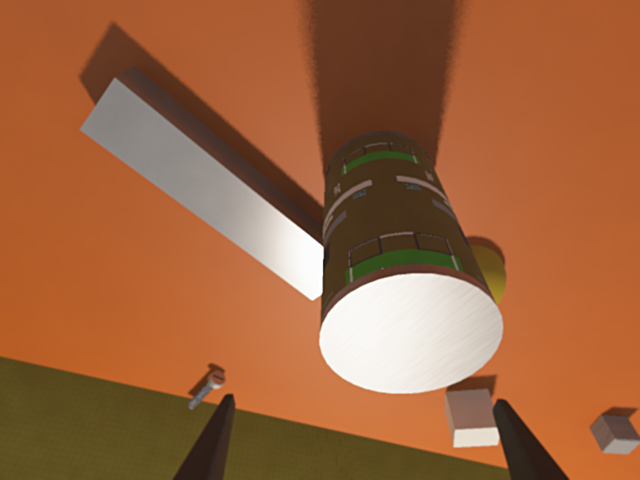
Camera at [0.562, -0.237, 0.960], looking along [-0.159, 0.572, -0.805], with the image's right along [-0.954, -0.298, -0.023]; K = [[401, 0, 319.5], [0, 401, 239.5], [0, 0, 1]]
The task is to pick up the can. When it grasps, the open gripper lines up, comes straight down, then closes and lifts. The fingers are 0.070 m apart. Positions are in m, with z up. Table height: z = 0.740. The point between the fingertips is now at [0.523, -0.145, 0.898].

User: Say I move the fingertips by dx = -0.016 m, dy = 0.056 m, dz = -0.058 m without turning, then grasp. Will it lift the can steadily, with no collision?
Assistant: No.

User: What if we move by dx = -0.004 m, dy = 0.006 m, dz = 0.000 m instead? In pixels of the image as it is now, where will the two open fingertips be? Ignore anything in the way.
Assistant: [246, 413] and [496, 418]

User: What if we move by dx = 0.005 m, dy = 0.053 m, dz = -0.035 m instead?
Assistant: [217, 388] and [385, 391]

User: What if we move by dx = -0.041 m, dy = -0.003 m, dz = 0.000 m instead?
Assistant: [380, 421] and [630, 426]
